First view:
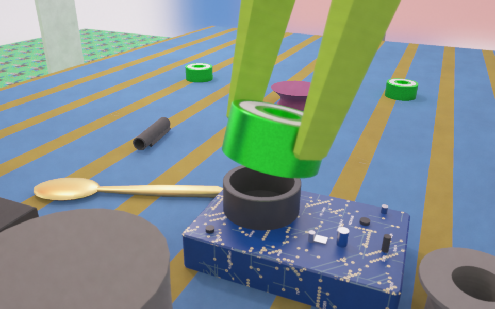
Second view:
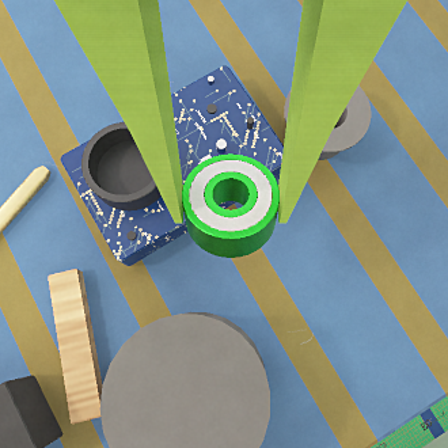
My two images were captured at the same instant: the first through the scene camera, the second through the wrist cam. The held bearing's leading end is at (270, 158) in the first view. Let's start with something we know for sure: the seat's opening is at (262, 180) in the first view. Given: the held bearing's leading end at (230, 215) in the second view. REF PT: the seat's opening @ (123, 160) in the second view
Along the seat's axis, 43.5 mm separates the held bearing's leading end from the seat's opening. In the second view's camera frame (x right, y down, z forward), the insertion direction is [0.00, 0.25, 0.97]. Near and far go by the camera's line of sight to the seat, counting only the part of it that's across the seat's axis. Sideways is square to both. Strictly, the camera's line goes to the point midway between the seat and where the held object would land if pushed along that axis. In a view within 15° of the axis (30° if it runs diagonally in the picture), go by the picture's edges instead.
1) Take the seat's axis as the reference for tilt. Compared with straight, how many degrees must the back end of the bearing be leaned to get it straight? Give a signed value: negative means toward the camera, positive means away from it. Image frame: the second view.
-14°
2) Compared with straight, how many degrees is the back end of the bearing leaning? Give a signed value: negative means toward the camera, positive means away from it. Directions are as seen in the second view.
+14°
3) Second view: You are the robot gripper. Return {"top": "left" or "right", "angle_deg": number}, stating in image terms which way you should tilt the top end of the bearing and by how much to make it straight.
{"top": "left", "angle_deg": 6}
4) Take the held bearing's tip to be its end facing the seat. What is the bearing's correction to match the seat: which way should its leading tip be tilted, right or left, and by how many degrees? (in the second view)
Right, 6 degrees
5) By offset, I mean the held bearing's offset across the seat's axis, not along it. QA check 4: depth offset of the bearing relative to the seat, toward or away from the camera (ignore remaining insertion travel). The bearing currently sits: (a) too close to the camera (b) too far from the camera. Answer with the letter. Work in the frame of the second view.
a
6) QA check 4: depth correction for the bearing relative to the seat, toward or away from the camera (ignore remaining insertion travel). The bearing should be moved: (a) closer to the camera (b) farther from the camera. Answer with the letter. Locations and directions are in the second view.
b
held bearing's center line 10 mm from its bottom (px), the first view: (277, 130)
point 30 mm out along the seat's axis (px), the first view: (263, 126)
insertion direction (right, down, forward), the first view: [-0.01, 0.90, 0.43]
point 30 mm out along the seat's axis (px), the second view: (108, 136)
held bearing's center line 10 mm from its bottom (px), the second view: (230, 202)
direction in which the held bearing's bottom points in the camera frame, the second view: [0.00, 0.50, 0.87]
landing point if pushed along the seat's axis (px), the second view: (230, 237)
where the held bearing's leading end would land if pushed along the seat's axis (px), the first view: (265, 260)
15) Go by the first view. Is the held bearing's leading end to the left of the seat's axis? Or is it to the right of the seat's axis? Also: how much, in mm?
3.0 mm right
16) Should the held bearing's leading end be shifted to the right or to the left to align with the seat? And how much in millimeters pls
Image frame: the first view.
3.0 mm left
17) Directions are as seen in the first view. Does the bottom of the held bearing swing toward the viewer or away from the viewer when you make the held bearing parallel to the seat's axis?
away
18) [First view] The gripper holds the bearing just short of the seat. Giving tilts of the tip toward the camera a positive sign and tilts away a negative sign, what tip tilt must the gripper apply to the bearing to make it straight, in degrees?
-9°
